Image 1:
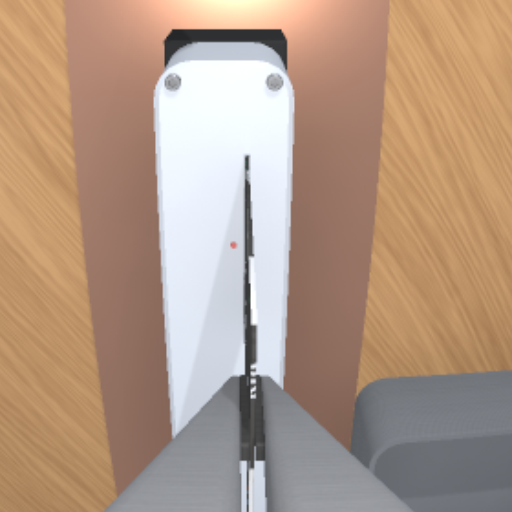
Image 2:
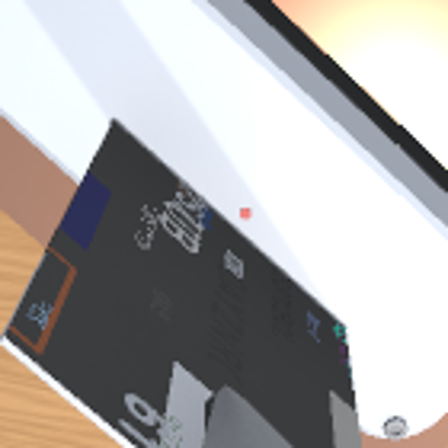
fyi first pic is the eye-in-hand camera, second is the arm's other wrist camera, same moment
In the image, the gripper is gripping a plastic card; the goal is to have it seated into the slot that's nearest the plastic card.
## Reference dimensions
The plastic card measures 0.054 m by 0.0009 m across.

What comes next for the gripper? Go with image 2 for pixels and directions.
It's lined up and straight, so push it straight in.
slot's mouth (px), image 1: (246, 244)
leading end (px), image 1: (246, 244)
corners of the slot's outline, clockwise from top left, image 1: (244, 159), (249, 159), (247, 321), (243, 321)
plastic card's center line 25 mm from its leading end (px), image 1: (247, 286)
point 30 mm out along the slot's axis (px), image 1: (248, 296)
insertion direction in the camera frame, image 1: [0.00, -0.41, 0.91]
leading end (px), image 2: (231, 229)
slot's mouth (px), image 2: (230, 228)
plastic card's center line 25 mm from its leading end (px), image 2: (226, 284)
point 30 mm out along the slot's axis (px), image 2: (223, 296)
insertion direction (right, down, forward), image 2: [0.07, -0.27, 0.96]
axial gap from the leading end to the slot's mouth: 0.2 mm
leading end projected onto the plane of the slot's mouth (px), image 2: (231, 228)
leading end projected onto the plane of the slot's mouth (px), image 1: (246, 244)
